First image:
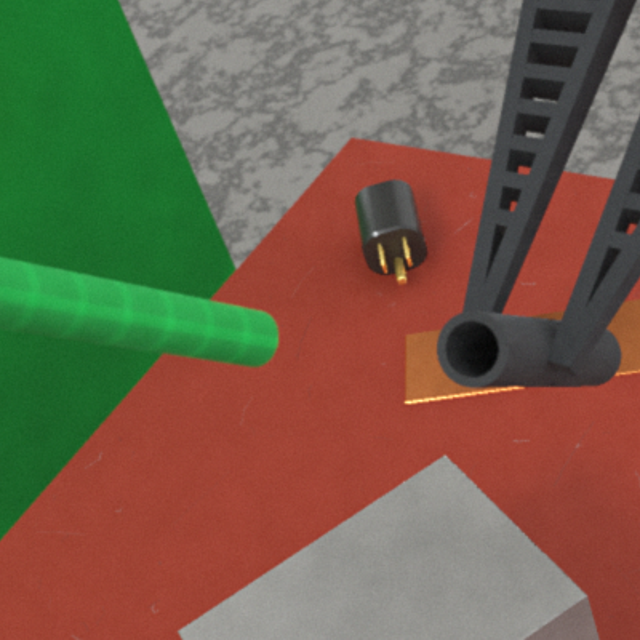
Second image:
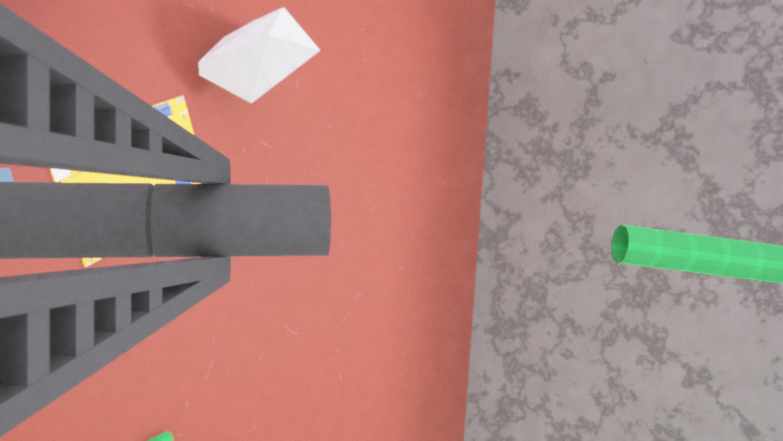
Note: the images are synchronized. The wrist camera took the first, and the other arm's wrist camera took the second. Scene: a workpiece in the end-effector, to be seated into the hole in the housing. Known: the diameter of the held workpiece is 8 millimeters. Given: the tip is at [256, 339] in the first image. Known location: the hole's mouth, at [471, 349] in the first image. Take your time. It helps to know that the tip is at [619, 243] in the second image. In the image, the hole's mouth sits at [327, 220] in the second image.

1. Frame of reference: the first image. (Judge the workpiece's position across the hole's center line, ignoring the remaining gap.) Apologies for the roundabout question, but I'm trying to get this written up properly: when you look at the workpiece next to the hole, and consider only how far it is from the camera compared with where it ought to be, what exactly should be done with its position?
Move it closer to the camera

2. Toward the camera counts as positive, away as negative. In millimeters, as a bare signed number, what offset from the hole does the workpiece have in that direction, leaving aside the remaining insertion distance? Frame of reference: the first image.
-5.0

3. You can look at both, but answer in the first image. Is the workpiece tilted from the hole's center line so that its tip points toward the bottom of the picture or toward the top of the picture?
Down

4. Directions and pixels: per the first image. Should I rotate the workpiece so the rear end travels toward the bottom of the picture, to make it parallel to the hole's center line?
Yes

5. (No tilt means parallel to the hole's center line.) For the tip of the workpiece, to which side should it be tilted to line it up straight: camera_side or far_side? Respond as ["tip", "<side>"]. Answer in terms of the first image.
["tip", "far_side"]

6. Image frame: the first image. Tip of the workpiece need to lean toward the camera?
No

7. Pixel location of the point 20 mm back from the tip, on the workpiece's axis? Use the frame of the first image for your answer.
[157, 321]

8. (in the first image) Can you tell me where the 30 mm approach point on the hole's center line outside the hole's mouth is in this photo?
[391, 345]

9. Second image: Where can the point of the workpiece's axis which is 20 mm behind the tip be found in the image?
[708, 255]

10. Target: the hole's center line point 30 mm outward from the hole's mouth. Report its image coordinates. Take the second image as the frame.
[479, 220]

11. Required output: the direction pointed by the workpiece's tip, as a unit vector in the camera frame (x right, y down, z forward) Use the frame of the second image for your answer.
[-0.98, -0.12, -0.13]

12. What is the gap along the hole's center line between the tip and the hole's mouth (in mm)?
60.9

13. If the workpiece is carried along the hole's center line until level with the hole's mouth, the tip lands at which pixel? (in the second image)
[326, 245]

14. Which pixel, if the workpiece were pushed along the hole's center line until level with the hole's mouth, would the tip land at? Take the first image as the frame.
[445, 348]
